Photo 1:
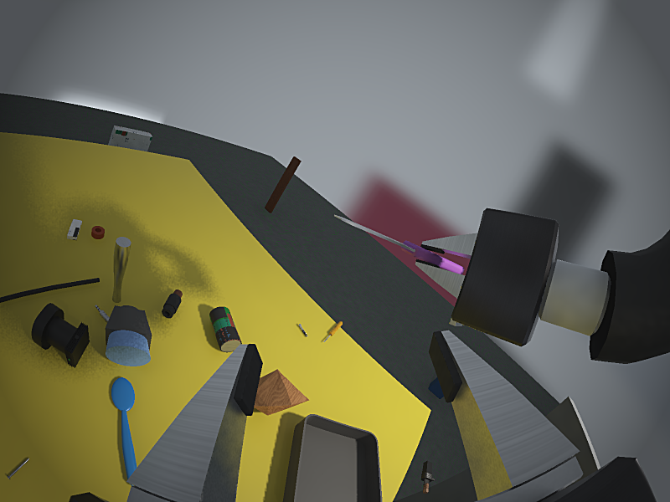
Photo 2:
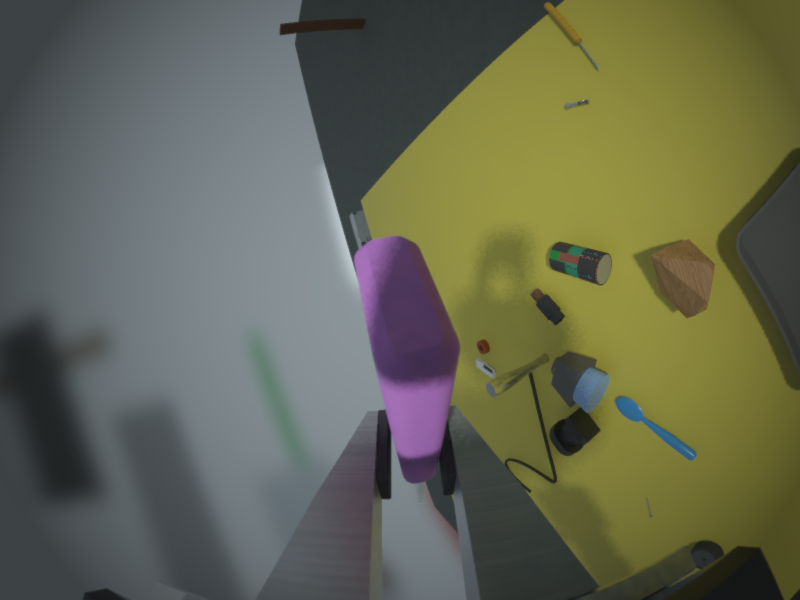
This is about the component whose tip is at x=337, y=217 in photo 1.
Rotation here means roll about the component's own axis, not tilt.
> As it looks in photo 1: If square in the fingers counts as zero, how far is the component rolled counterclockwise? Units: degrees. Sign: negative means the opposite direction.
-10.3
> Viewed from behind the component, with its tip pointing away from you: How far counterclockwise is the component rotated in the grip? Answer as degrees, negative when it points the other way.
10.3
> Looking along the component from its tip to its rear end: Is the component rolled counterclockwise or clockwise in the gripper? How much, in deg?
clockwise, 10.3 deg
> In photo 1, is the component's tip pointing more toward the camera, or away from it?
toward
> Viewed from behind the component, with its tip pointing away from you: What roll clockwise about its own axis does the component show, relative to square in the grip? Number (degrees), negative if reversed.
-10.3
